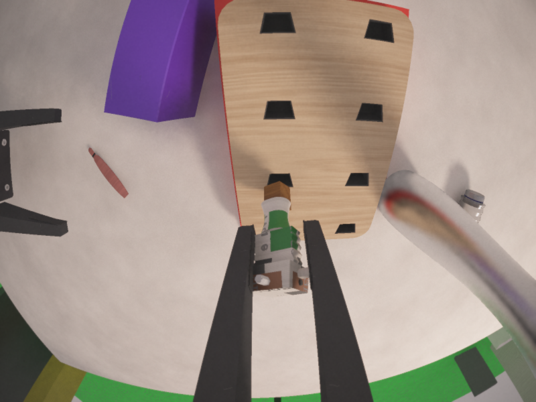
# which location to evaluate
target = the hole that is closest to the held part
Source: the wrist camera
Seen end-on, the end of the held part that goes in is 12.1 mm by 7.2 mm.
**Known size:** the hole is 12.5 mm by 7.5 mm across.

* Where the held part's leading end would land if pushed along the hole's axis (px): (275, 183)
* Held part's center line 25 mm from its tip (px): (276, 234)
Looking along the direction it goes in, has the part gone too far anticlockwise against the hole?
Yes
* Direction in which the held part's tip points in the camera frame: [-0.01, -0.85, 0.53]
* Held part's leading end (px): (275, 187)
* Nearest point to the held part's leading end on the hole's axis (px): (280, 184)
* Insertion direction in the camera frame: [0.00, -0.63, 0.77]
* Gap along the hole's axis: 3.5 mm
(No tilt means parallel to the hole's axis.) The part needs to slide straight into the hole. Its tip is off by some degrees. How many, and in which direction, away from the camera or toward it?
19 degrees, toward the camera.
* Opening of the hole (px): (279, 180)
